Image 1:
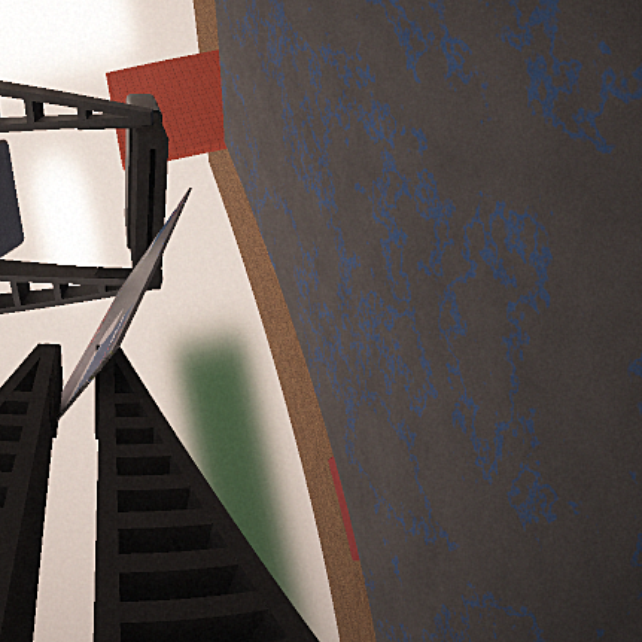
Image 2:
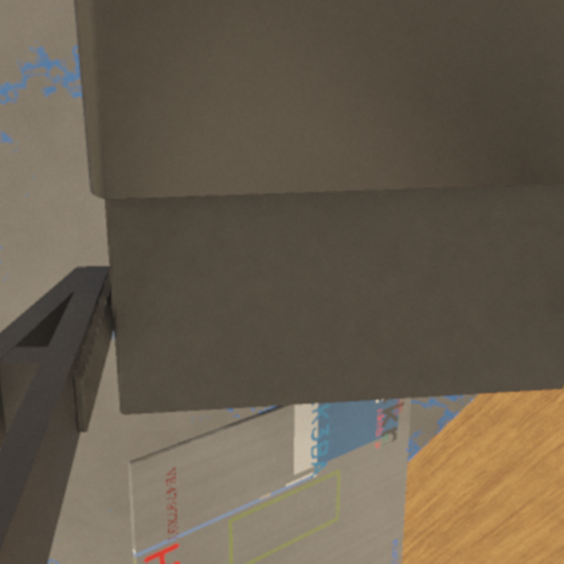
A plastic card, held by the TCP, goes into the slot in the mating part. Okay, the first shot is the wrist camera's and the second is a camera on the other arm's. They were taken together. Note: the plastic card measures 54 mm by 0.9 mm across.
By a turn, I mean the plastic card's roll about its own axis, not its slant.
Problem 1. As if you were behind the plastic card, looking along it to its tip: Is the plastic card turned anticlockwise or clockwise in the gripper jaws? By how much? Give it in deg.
Clockwise, 28 deg
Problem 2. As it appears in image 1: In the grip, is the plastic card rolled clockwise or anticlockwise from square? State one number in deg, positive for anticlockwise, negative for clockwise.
-28
